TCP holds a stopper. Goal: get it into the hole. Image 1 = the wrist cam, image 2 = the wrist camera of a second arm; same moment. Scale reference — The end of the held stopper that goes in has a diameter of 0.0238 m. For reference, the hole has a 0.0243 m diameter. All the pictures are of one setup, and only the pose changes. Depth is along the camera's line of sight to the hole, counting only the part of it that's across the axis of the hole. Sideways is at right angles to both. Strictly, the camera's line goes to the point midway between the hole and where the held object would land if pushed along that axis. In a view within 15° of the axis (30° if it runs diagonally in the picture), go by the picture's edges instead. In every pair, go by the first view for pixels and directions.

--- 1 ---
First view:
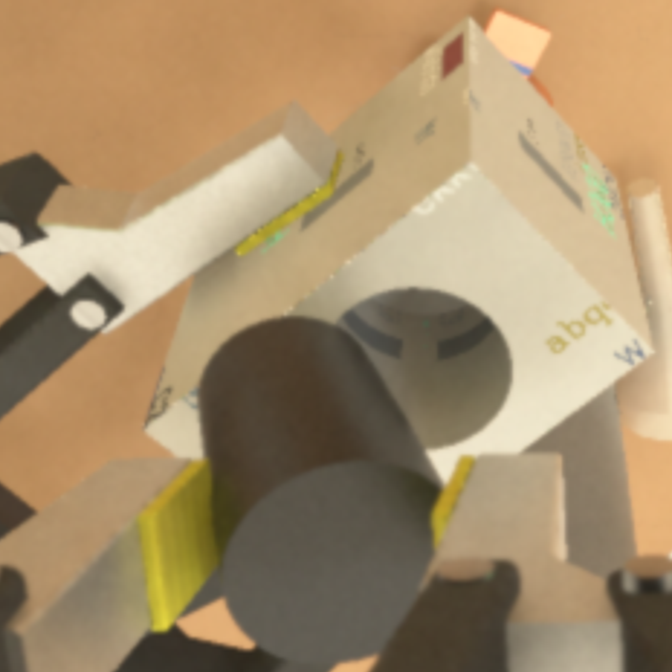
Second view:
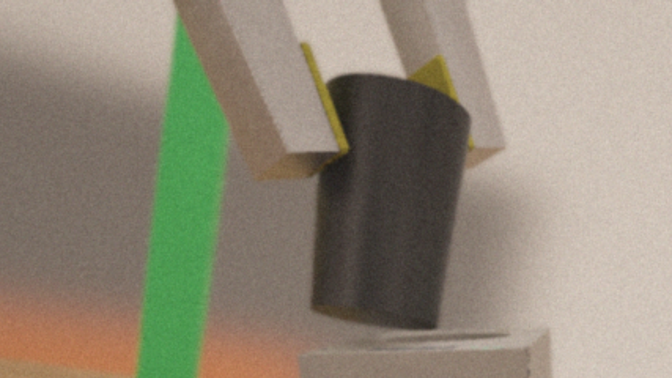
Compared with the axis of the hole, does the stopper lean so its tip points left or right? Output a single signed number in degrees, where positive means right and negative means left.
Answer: -14.2
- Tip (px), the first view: [288, 394]
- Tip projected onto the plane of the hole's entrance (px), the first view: [292, 376]
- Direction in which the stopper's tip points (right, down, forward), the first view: [-0.39, -0.48, 0.79]

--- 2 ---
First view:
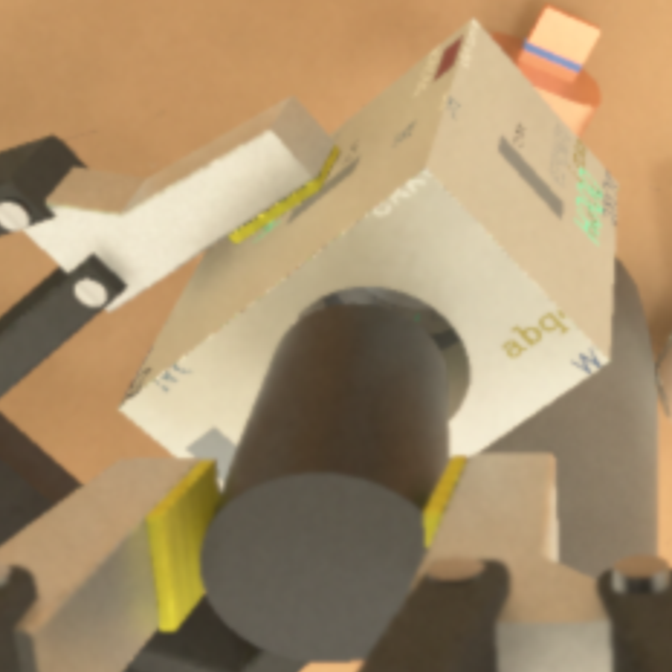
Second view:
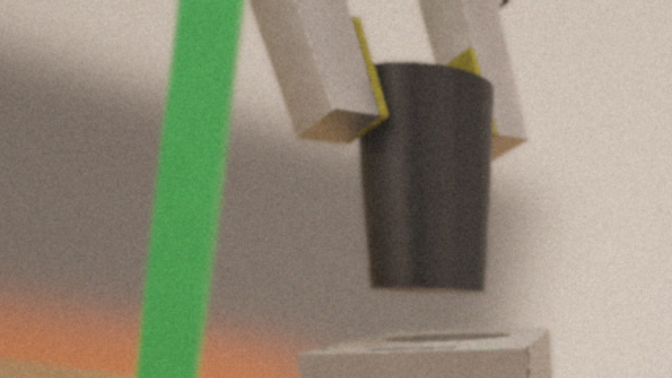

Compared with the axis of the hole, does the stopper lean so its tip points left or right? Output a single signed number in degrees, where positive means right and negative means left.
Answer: -4.1
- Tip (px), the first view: [360, 379]
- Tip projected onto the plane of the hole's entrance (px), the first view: [371, 343]
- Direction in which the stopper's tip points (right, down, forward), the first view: [-0.10, -0.55, 0.83]

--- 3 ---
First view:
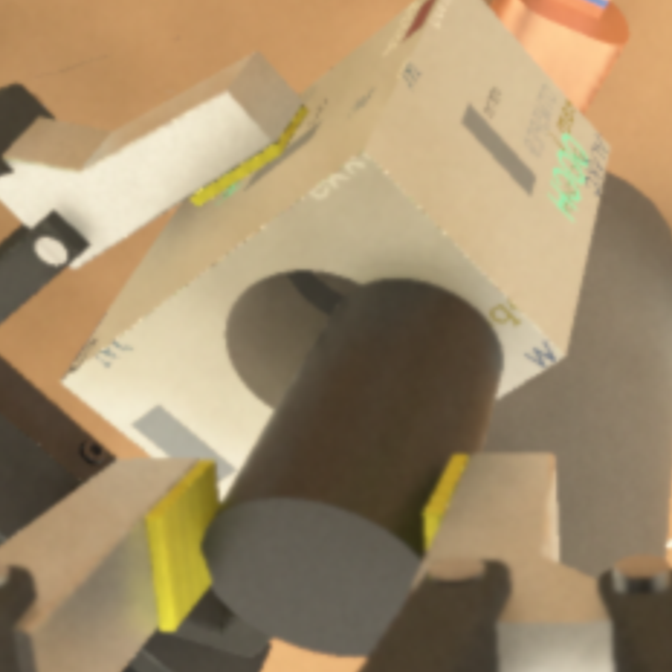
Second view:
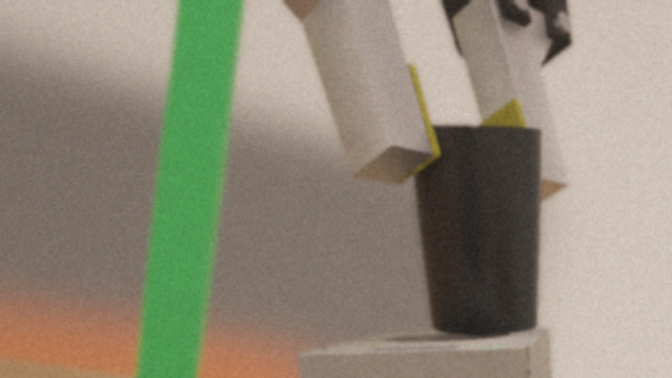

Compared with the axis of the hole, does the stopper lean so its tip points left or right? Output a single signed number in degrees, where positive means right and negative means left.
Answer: 1.7
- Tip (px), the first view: [417, 347]
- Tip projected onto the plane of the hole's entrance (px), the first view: [420, 340]
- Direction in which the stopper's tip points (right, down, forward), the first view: [0.13, -0.68, 0.72]

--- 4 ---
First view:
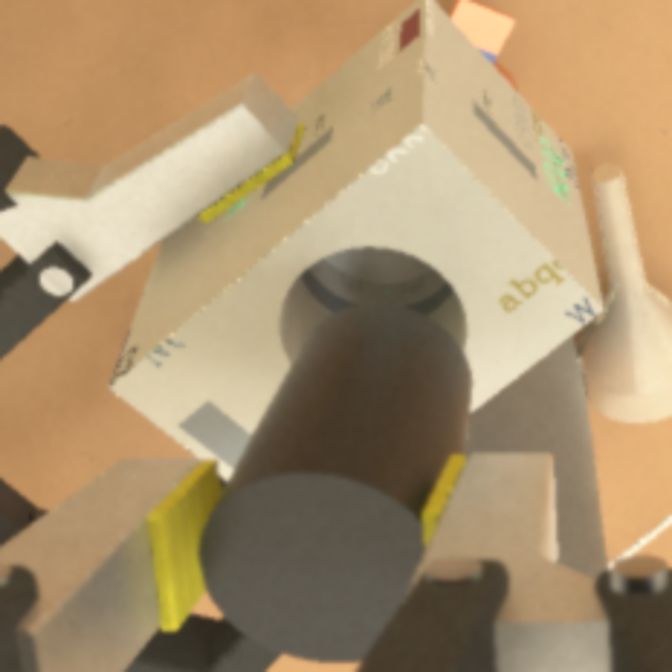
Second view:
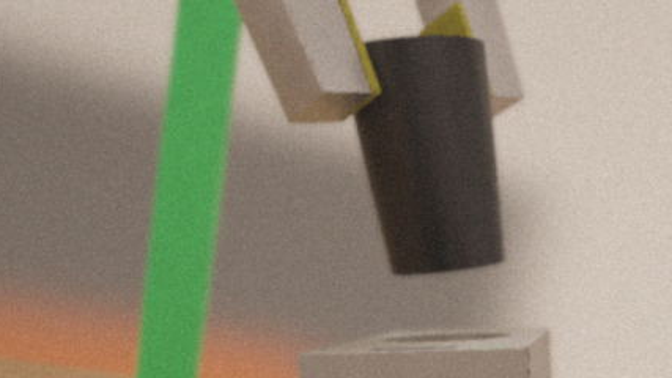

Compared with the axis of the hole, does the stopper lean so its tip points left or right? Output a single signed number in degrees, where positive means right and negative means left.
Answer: 7.9
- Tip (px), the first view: [386, 379]
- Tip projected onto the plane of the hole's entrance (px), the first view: [389, 328]
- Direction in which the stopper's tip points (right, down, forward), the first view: [-0.01, -0.55, 0.84]
